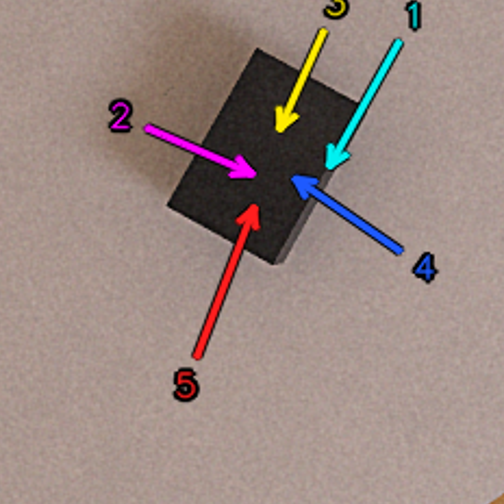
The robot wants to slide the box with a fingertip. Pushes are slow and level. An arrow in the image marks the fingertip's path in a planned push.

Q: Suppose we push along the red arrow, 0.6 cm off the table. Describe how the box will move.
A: It slides along with almost no turn.
